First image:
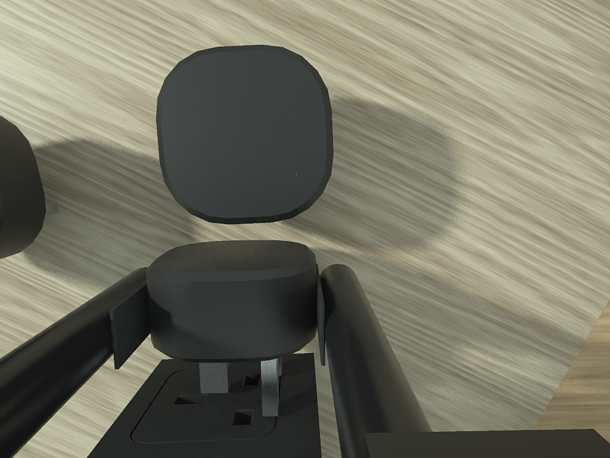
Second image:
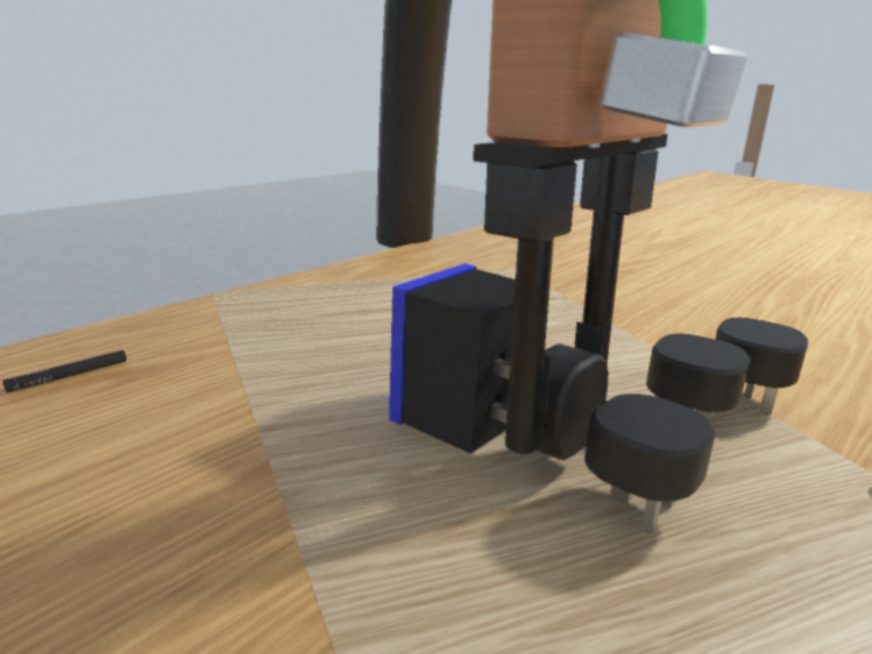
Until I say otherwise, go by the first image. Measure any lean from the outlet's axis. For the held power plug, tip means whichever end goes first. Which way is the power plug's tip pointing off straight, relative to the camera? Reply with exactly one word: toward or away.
away
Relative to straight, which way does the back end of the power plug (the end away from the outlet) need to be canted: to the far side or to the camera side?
Far side
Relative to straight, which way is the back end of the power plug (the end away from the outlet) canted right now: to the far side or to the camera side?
Camera side
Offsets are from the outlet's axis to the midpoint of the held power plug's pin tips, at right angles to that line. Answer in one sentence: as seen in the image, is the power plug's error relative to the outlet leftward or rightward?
Its error is rightward.
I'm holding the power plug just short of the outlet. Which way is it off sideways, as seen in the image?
Right.
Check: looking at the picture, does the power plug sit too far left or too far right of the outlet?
Too far right
